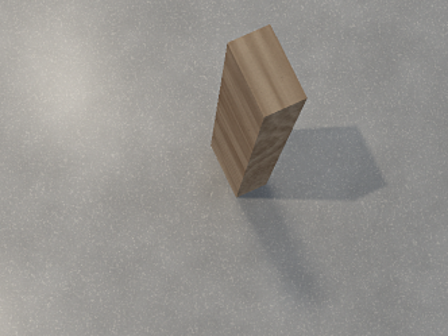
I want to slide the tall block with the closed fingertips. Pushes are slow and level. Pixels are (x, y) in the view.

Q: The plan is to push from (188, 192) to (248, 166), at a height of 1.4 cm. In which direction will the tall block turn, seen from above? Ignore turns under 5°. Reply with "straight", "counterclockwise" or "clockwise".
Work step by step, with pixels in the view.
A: In the view, it goes mostly right.
The center of mass is at (250, 126). Projected to the push's height, it's at (241, 154).
The push's line passes below the center of mass.
Pushing right, below the center of mass, turns it counterclockwise.
Answer: counterclockwise
